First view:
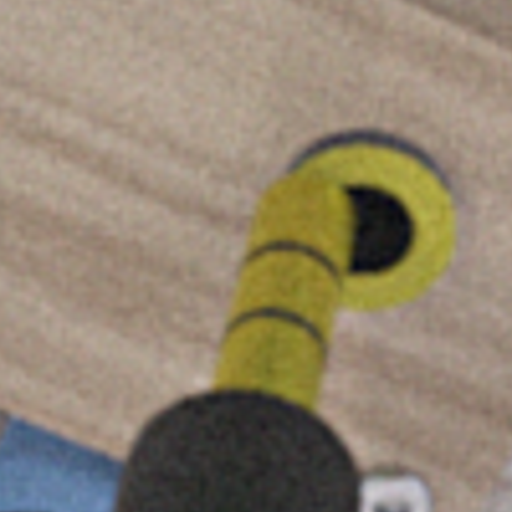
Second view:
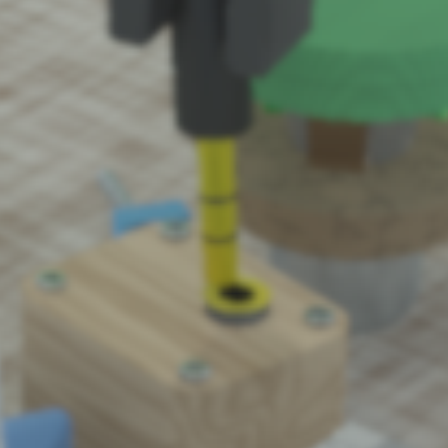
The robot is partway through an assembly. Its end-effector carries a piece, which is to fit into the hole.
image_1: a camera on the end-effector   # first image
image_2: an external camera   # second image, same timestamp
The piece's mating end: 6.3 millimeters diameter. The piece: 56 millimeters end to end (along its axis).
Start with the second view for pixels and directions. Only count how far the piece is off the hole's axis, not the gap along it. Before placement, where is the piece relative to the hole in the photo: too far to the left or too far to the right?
It's too far to the left.
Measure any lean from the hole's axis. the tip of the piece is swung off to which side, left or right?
right
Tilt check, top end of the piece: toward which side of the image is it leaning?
Left
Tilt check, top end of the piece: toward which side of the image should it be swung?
Right
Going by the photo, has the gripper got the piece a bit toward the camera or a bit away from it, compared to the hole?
A bit away from the camera, 2.9 mm.
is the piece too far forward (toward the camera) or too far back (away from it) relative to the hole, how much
too far back, 2.9 mm
